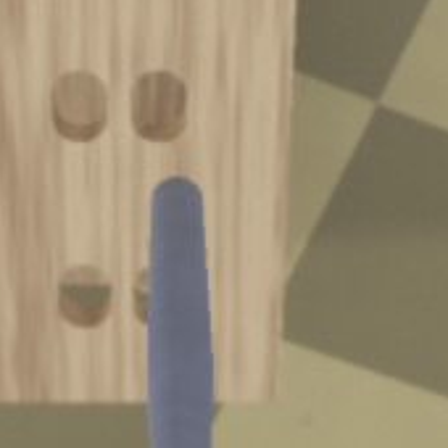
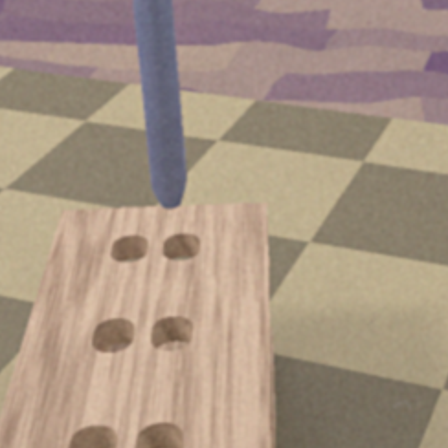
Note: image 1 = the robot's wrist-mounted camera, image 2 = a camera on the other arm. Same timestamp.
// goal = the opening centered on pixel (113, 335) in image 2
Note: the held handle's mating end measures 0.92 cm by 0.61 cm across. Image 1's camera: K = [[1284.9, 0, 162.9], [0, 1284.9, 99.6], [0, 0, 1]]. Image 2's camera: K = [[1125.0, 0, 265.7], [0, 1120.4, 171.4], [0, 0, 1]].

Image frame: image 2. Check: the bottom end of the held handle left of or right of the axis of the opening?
right
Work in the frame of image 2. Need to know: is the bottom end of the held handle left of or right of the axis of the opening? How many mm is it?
right, 13.2 mm
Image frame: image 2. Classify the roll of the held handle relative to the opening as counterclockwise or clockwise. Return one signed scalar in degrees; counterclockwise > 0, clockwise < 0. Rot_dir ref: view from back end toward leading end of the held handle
0
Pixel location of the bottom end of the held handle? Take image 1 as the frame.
(176, 196)
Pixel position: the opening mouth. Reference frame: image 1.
(79, 106)
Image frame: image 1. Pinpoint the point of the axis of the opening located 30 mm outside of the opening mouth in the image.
(64, 205)
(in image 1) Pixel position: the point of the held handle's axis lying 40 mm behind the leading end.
(180, 397)
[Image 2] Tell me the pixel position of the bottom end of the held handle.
(171, 201)
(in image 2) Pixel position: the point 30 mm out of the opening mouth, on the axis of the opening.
(95, 199)
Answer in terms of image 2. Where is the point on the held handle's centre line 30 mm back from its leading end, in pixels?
(156, 45)
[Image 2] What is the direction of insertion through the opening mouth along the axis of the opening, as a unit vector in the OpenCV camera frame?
[0.04, 0.88, 0.48]
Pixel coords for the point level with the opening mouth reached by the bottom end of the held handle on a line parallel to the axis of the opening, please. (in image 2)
(183, 330)
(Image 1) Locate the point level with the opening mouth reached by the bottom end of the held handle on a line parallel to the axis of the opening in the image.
(174, 103)
